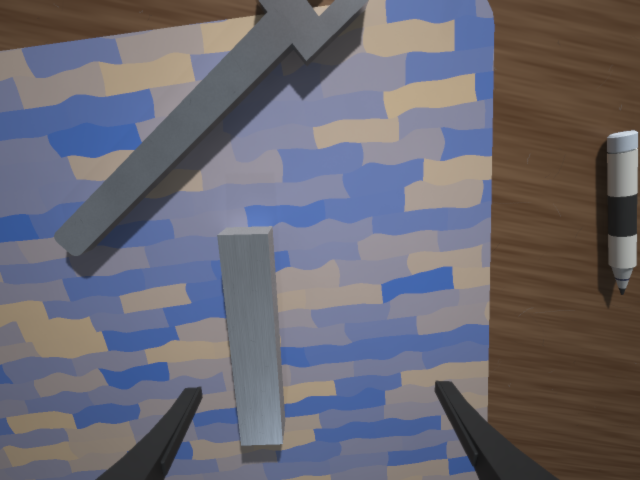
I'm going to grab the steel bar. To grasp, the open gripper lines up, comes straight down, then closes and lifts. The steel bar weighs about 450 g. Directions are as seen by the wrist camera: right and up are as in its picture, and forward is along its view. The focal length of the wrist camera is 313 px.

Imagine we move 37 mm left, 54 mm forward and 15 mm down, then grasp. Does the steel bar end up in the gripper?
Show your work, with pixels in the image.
Open fingertips: [169, 369] and [325, 365]
Their height above the table: 28 mm
Way in: clear.
Between the pads: nothing. They close 10 mm short of it.
Answer: No.
